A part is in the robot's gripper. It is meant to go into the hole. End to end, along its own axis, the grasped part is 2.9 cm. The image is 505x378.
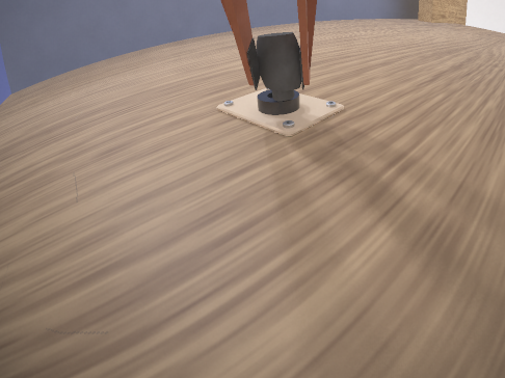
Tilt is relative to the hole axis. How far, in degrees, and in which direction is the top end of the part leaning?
5° to the left
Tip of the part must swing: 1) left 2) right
1
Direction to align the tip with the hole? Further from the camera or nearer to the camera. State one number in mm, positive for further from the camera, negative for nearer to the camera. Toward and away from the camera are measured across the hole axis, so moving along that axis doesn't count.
7.1
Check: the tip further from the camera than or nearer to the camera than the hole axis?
Nearer
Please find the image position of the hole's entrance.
(278, 94)
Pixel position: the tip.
(283, 97)
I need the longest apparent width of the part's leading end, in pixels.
21 px
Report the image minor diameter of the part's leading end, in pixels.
6 px
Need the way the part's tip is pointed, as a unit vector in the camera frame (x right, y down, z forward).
[0.11, 0.88, 0.47]
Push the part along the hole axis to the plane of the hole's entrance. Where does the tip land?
(284, 99)
